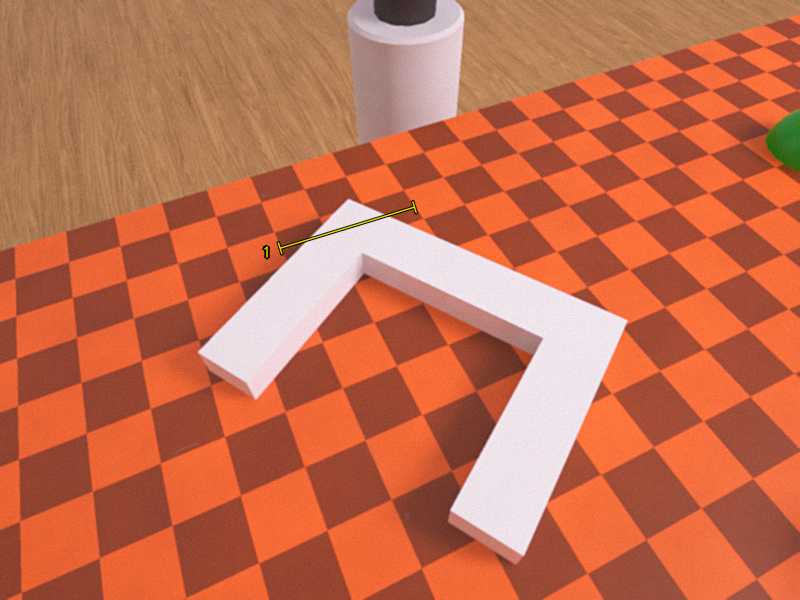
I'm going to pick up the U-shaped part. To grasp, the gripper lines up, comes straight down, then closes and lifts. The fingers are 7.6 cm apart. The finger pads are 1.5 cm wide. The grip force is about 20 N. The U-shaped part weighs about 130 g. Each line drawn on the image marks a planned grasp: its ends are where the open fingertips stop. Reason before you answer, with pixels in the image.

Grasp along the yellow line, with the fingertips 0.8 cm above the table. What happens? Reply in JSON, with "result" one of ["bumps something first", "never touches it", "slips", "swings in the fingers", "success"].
Open fingertips: (280, 248) and (414, 207)
Way in: clear.
The fingers overlap it by 0.8 cm from their tips.
They meet a corner or a slope.
That's too steep for friction to hold.
Answer: {"result": "slips"}
